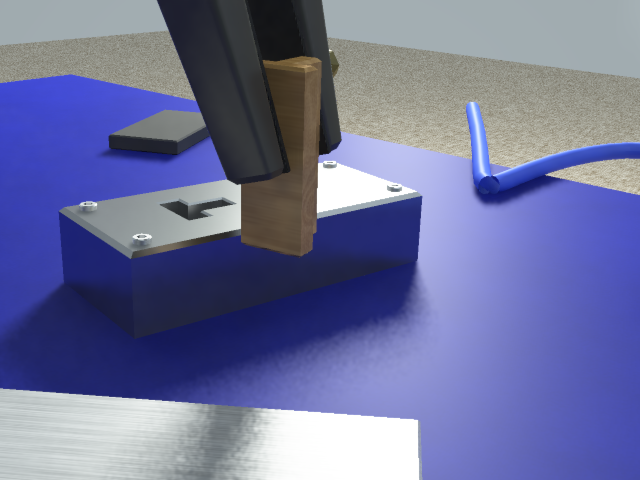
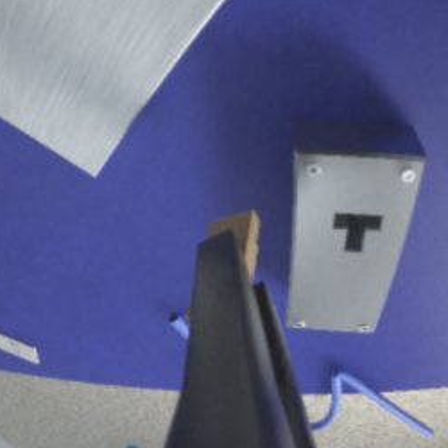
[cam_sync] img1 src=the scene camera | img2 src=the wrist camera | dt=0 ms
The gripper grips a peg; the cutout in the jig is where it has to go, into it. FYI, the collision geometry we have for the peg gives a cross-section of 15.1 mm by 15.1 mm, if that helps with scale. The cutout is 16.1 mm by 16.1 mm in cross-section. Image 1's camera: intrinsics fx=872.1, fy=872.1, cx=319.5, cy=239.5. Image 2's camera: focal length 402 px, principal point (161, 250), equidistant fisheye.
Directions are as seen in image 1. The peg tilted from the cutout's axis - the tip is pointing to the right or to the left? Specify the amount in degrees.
0°
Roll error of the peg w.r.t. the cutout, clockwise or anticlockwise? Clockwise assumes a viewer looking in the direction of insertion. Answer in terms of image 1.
anticlockwise
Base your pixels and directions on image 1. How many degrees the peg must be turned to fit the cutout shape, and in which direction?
22° clockwise
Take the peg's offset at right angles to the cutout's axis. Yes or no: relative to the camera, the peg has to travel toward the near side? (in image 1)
No
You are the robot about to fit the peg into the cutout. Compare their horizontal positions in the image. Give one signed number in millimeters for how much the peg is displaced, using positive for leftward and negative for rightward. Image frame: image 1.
-20.6 mm
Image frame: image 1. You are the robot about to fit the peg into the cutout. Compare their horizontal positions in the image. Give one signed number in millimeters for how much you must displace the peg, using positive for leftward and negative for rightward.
+20.6 mm
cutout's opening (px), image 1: (201, 205)
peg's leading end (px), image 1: (288, 242)
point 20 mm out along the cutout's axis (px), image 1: (200, 128)
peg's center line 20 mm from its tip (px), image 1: (290, 154)
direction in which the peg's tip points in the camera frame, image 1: [-0.03, 0.94, 0.34]
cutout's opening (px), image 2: (356, 234)
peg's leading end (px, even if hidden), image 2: (241, 230)
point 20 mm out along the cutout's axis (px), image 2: (360, 280)
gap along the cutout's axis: 0.0019 m
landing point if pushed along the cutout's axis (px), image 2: (242, 227)
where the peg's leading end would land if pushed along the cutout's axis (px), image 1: (288, 250)
